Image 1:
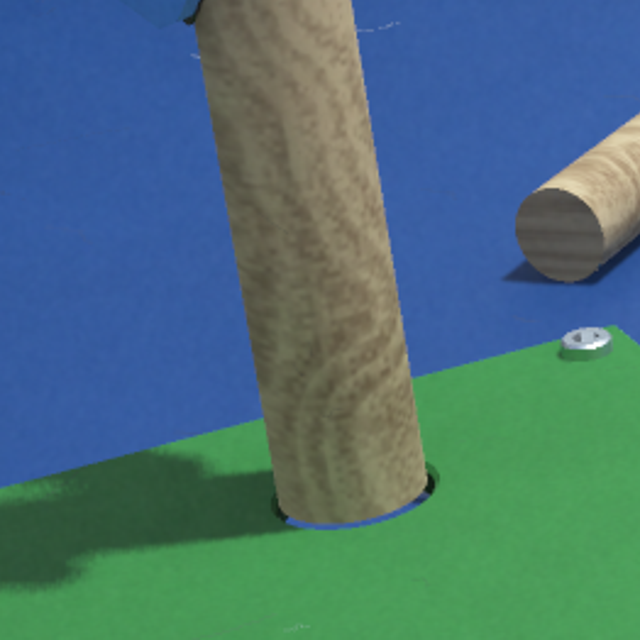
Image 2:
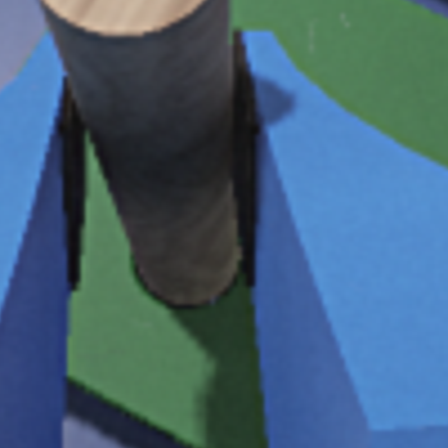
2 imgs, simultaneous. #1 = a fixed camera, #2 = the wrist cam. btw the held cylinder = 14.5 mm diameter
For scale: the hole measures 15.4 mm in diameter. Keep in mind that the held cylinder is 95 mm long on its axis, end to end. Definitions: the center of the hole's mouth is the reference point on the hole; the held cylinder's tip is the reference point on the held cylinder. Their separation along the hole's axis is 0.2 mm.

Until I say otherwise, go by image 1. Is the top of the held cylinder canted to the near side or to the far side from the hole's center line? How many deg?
0 deg
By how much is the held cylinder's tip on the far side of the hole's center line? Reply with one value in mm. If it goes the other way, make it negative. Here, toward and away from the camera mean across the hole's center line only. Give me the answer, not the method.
-0.1
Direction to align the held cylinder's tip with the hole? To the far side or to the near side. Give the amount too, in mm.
Far side, 0.1 mm
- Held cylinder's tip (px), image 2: [187, 256]
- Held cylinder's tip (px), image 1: [353, 489]
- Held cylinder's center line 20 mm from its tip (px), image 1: [320, 297]
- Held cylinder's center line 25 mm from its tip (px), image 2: [178, 210]
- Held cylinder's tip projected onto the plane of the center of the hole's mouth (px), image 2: [188, 256]
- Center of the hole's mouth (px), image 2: [186, 256]
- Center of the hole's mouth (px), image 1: [355, 490]
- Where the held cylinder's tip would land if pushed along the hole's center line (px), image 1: [353, 491]
